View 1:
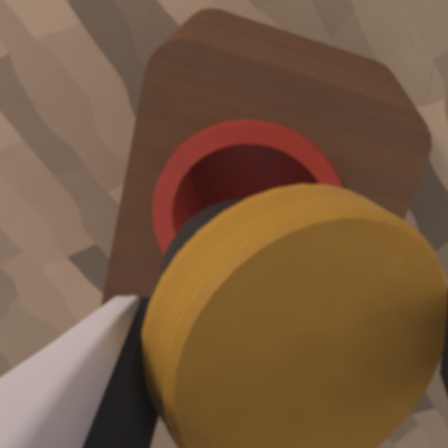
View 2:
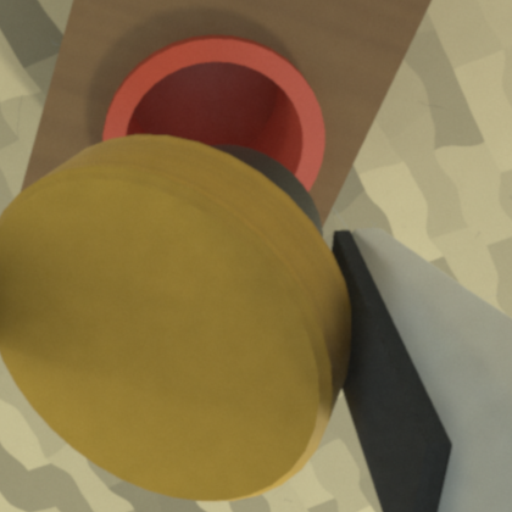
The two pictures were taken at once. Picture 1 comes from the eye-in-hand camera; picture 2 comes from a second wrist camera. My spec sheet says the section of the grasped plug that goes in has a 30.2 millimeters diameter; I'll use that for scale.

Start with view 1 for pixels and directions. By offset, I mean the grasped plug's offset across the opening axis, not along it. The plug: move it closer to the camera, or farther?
Farther
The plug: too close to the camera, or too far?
Too close
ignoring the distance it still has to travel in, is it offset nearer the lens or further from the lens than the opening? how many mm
nearer the lens, 1 mm
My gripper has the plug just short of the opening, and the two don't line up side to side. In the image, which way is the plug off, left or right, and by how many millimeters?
Left, 2 mm
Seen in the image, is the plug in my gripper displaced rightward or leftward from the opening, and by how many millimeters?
Leftward, 2 mm
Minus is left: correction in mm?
2 mm
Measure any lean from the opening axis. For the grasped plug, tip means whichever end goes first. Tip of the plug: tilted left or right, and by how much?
Left by 26°
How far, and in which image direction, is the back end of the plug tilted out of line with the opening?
26° to the right
